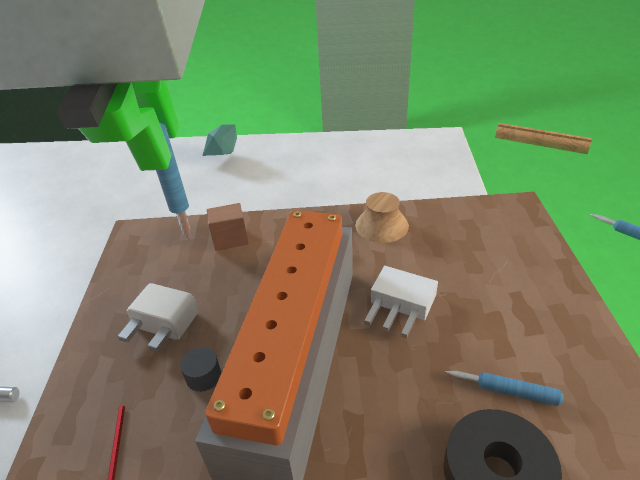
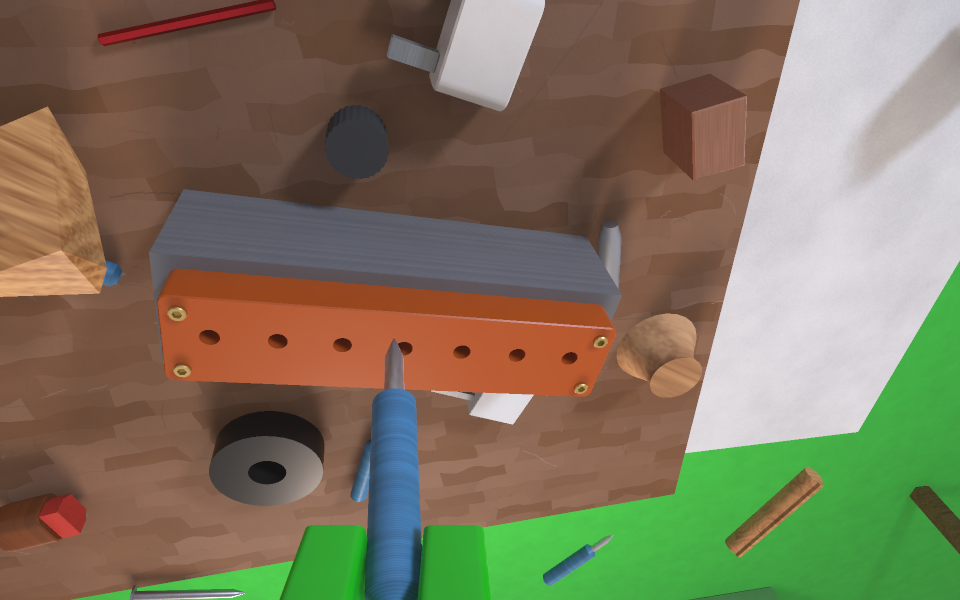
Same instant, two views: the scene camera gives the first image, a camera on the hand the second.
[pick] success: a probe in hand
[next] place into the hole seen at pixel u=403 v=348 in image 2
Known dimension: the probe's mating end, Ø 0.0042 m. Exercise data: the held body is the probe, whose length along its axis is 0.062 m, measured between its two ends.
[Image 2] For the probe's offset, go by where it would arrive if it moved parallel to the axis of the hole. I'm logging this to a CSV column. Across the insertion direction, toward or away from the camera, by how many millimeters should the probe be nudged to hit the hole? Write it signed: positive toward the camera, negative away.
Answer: -39.2
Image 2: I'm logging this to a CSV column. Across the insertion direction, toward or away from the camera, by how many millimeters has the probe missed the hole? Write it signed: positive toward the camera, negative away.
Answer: 39.2
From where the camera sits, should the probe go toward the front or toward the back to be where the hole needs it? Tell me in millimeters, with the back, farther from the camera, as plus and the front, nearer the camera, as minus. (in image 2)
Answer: +39.2 mm
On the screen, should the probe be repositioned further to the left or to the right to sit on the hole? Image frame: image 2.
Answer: It should be repositioned further to the right.
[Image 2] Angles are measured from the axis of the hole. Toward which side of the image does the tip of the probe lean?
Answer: Right
